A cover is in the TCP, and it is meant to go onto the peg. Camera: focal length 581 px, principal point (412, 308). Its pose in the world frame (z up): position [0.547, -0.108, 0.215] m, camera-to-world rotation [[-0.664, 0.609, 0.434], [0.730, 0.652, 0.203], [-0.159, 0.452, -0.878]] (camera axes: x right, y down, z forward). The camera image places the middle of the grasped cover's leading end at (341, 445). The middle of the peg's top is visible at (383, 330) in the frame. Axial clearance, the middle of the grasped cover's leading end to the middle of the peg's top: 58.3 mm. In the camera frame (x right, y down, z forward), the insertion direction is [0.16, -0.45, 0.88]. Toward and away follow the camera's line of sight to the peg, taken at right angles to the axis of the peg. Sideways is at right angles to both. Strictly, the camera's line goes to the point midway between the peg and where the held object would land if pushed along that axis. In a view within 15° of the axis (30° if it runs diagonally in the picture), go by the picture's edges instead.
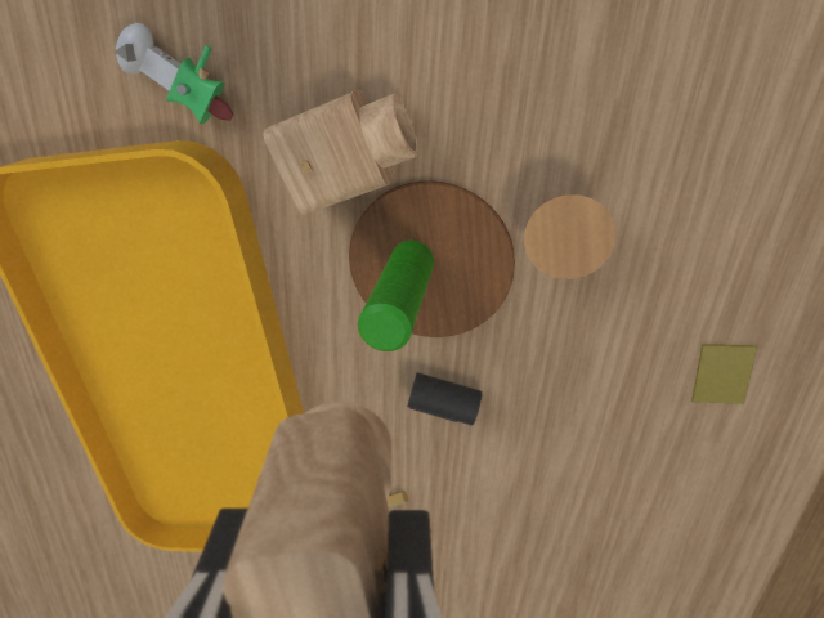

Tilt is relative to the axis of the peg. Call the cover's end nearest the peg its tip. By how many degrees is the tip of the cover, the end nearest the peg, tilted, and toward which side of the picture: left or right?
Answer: 8° to the left

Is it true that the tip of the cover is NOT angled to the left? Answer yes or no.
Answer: no

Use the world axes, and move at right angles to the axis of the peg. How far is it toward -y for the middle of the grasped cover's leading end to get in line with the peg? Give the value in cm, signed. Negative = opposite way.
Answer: -0.08

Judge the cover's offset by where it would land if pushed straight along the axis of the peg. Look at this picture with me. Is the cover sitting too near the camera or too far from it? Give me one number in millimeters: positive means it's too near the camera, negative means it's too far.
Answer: +5.1 mm

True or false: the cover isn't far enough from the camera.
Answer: True

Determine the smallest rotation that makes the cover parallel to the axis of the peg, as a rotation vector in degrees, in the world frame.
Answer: [4, 10, 0]

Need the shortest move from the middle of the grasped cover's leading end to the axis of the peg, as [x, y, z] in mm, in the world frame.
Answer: [5.2, 0.8, 0.0]

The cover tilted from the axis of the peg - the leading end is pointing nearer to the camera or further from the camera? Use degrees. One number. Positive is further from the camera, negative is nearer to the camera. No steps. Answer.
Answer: 8

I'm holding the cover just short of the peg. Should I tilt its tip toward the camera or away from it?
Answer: Toward the camera.
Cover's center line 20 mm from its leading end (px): (330, 510)
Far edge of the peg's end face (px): (376, 347)
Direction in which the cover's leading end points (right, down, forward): [-0.02, -0.38, 0.92]
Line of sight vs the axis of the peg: 32°
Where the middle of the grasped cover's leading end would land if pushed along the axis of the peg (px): (392, 319)
